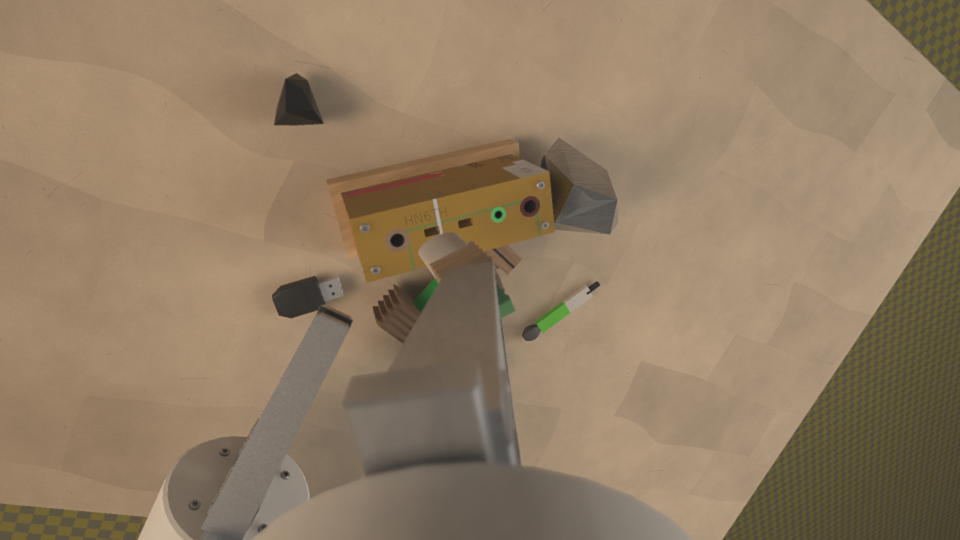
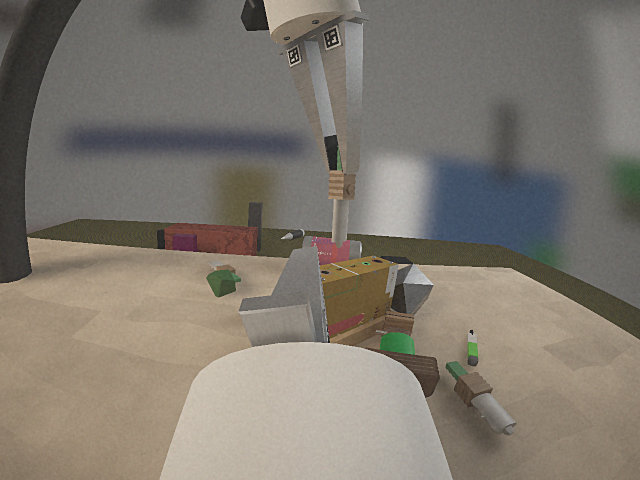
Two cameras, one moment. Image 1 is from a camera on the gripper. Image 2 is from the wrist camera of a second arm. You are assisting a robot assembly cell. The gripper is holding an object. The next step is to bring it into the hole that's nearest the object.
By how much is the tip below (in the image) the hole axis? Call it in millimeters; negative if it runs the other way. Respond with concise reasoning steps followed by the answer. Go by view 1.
Tip at (435, 241), hole at (432, 231)
Gap along the axis ≈ 18.7 mm
Pushed straight in, it lands at (426, 229)
Its miss has a component of 2.8 px toward the top of the picture
Scale that way ≈ 2.0 px/mm
Offset = 2.8 / 2.0 = 1.4 mm
Answer: -1.4
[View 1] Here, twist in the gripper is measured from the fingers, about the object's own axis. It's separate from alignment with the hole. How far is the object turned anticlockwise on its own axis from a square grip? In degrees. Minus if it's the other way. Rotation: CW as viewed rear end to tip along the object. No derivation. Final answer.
+13
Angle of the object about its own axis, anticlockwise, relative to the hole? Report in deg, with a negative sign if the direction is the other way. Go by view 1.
+13
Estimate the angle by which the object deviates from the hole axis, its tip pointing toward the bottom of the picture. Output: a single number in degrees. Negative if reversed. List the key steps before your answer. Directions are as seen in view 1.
Tip at (435, 241)
30 mm back along its center line: (452, 261)
If it were straight, that would be at (453, 265)
The difference has a component of 4.1 px toward the top of the picture
At about 2.36 px/mm, that's 4.1 / 2.36 = 1.7 mm
Its rear end leans asin(1.7 / 30) = 3° that way, so its tip points toward the bottom of the picture
Answer: +3
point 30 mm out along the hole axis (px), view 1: (448, 252)
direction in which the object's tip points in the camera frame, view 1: [-0.30, -0.31, 0.90]
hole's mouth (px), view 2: (340, 269)
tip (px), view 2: (338, 247)
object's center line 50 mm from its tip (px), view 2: (342, 185)
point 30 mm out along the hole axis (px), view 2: (344, 234)
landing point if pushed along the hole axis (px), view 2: (336, 269)
